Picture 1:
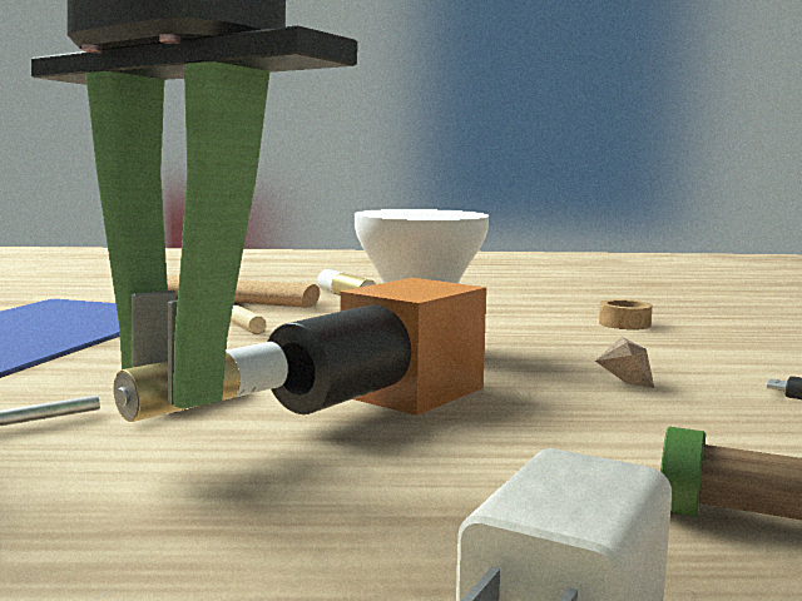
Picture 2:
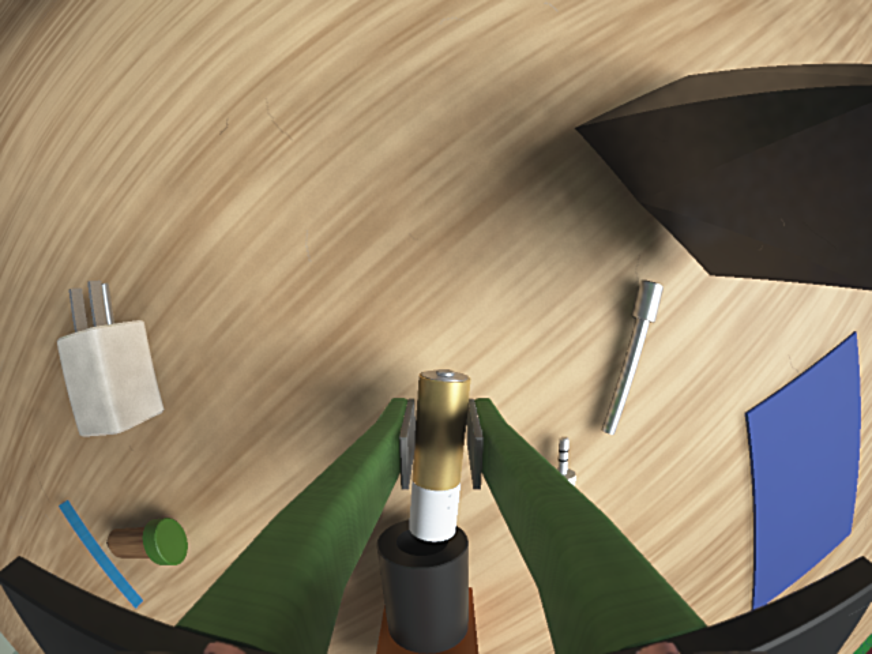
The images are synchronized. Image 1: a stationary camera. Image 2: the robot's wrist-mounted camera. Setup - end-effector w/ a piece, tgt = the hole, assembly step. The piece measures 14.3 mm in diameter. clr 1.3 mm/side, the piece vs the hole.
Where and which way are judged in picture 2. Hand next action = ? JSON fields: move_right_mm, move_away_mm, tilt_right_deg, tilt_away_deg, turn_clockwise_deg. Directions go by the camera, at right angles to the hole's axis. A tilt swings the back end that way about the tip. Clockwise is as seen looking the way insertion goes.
{"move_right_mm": -3.3, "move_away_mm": 2.4, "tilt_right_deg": -6, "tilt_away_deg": 1, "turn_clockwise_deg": 0}
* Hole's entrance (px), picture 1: (295, 369)
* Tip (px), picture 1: (274, 364)
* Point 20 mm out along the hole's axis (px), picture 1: (248, 382)
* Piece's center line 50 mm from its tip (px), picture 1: (125, 396)
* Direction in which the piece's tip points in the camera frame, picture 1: [0.69, -0.12, 0.71]
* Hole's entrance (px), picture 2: (422, 540)
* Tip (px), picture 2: (432, 529)
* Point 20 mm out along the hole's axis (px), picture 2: (419, 488)
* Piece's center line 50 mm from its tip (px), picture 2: (445, 375)
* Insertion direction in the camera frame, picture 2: [0.03, 0.99, 0.11]
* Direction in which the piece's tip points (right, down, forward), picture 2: [-0.08, 0.99, 0.11]
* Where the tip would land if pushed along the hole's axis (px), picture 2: (432, 544)
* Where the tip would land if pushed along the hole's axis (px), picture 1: (287, 360)
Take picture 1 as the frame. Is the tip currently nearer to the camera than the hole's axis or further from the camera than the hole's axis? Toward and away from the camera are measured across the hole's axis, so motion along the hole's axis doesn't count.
Further
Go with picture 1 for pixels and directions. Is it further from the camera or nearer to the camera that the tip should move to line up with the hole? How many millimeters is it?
Nearer, 2.4 mm
